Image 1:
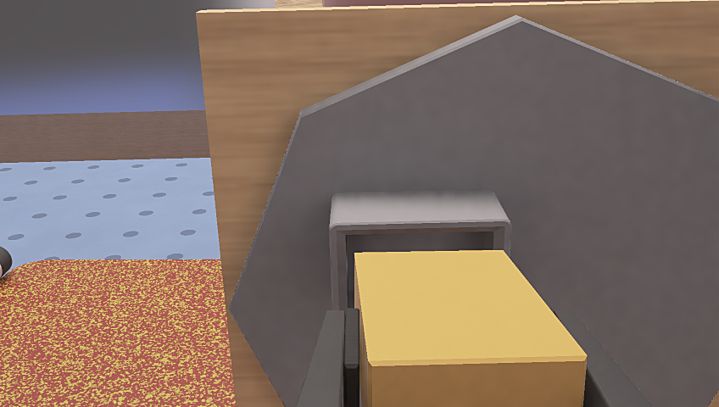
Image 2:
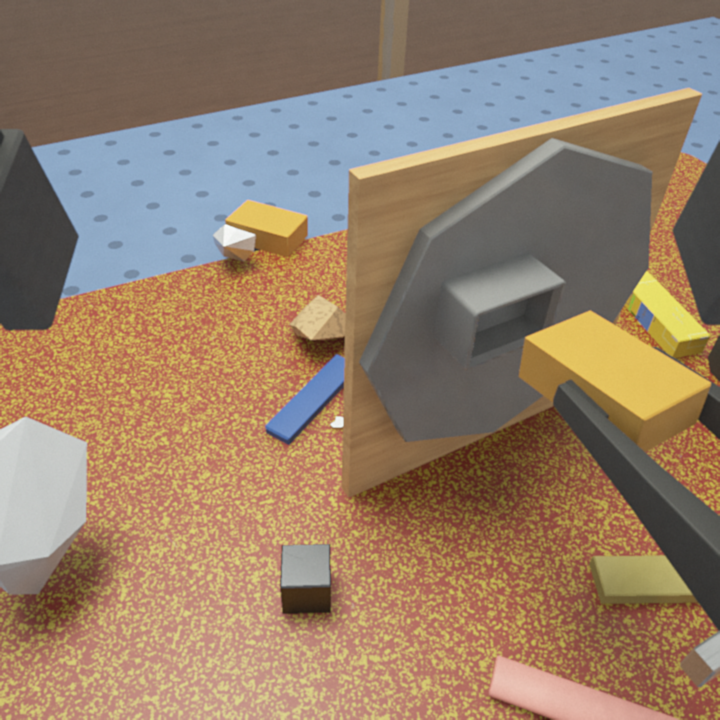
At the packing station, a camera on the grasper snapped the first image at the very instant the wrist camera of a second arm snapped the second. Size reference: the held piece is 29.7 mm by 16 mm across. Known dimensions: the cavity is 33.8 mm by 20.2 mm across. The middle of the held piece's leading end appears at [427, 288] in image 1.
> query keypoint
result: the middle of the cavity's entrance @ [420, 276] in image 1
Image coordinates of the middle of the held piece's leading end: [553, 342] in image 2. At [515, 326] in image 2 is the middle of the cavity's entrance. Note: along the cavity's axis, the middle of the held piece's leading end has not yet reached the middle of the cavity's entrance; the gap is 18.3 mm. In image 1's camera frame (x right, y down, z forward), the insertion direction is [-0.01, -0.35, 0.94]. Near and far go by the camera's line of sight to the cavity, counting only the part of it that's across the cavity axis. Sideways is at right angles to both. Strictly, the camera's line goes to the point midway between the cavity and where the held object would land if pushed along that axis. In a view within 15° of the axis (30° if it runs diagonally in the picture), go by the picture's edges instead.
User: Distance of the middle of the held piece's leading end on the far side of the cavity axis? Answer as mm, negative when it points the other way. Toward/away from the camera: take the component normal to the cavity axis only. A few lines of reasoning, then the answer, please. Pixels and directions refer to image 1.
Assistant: Image 1: tip at [427, 288], cavity at [420, 276]
Image 2: tip at [553, 342], cavity at [515, 326]
Let g be the gap along the axis, d the offset away from image 1's camera, and s the offset to the right in image 1
s ≈ 1.1 mm
In image 1 it looks 2.5 mm out along the axis: 0.46 g + 0.89 d - 0.01 s = 2.5
In image 2 it looks 12.9 mm out along the axis: 0.85 g + 0.45 d + 0.28 s = 12.9
Solving: g = 18.3 mm, d = -6.7 mm
So: -6.7
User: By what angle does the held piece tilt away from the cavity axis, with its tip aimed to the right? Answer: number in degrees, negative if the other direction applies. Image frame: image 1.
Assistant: -4
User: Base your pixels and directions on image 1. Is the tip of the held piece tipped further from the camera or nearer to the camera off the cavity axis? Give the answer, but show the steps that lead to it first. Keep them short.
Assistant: Tip at [427, 288]
30 mm back along its center line: [454, 355]
If it were straight, that would be at [446, 374]
The difference has a component of 16.7 px nearer to the camera
At about 5.27 px/mm, that's 16.7 / 5.27 = 3.2 mm
Its back end leans asin(3.2 / 30) = 6° that way, so its tip points further from the camera
So: Further
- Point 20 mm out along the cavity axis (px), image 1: [428, 321]
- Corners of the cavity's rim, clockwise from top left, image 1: [345, 238], [495, 234], [491, 313], [347, 317]
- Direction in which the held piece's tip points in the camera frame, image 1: [-0.05, -0.24, 0.97]
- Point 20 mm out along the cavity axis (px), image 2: [552, 359]
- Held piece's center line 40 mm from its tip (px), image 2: [650, 407]
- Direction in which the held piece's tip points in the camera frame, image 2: [-0.53, -0.50, 0.68]
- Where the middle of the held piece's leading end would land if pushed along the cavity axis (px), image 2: [519, 312]
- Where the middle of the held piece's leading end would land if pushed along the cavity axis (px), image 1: [419, 250]
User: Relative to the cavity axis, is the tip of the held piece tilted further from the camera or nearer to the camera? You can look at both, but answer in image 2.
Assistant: Further
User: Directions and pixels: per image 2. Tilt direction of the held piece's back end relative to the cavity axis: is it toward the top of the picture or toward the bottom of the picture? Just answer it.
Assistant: Up
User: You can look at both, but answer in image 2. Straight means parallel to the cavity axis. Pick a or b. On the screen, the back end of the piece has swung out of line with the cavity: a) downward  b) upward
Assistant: b
